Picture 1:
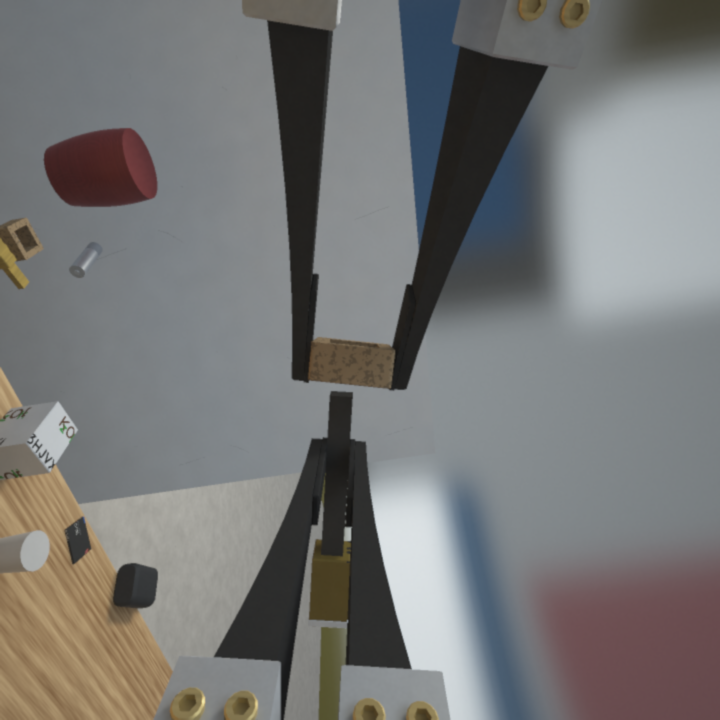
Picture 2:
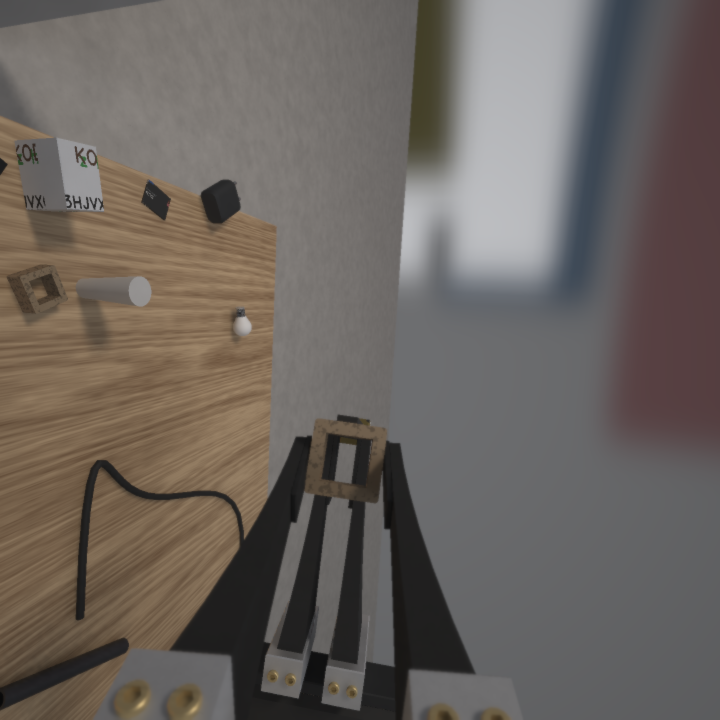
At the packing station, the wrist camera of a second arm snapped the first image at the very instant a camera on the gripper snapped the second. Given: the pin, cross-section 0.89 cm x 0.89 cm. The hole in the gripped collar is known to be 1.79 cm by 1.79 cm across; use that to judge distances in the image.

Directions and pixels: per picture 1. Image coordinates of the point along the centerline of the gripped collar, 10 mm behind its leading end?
(352, 351)
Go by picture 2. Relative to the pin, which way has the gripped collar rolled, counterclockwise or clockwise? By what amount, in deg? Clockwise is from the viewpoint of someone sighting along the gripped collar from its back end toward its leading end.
0°
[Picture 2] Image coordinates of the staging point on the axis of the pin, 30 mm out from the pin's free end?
(340, 422)
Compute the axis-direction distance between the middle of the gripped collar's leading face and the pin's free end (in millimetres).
9 mm
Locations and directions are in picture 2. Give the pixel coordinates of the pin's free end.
(346, 426)
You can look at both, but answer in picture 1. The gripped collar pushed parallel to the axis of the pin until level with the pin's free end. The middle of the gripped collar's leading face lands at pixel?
(348, 402)
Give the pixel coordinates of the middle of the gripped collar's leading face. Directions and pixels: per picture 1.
(349, 378)
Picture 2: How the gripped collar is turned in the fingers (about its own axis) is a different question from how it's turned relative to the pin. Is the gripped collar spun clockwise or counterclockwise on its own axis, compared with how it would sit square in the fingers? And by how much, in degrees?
clockwise, 4°
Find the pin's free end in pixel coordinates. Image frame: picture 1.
(341, 393)
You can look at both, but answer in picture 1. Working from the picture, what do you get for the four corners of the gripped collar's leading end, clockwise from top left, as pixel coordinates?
(315, 369), (385, 376), (391, 389), (307, 380)
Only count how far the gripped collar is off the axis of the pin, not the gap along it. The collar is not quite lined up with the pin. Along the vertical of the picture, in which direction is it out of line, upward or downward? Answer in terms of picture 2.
Downward
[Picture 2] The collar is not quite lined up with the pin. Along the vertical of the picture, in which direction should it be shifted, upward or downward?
Upward
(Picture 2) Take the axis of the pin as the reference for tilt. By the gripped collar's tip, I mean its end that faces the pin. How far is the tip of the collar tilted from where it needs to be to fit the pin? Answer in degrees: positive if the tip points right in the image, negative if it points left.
-3°
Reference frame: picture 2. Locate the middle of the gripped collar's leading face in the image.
(346, 459)
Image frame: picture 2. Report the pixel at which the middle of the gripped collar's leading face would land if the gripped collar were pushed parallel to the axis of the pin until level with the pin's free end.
(348, 458)
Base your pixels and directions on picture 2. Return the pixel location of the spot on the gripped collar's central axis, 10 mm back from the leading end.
(346, 459)
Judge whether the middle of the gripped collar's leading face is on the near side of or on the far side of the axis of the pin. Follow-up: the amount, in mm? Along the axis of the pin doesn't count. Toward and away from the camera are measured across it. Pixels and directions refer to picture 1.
near side, 13 mm
